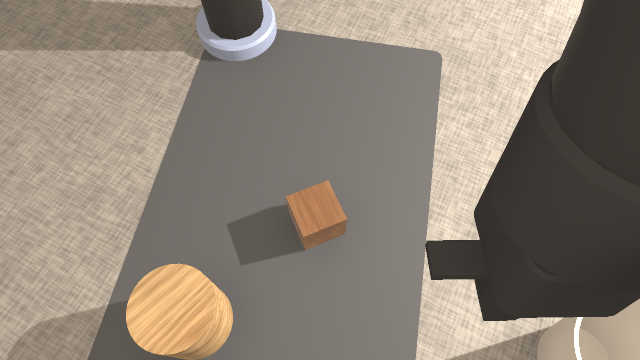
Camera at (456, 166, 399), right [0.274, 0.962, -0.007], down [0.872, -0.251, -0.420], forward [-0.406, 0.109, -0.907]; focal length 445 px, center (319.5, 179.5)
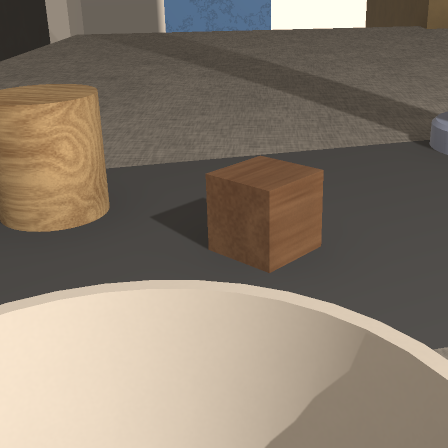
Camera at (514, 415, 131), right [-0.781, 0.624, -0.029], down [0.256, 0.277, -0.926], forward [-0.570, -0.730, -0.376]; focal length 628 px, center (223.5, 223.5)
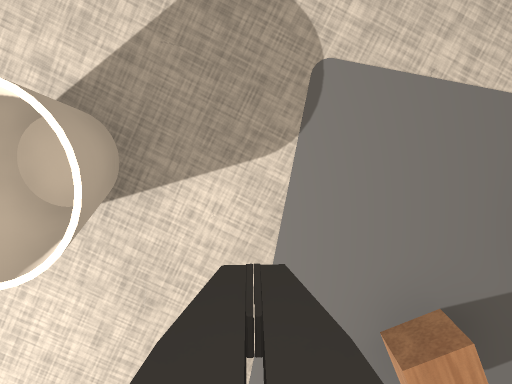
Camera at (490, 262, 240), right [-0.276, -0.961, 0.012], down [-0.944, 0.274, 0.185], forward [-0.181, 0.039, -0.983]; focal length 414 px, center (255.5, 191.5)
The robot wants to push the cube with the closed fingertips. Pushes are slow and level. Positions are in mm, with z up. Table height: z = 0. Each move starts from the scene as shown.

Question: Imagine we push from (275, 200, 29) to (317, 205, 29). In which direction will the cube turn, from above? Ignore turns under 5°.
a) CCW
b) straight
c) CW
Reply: c

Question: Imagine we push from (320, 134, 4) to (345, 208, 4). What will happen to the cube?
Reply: It slides, and turns counterclockwise by about 45° (seen from above).

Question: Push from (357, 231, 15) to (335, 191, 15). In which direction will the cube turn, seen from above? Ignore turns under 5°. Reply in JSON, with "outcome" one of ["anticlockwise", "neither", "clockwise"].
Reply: {"outcome": "clockwise"}
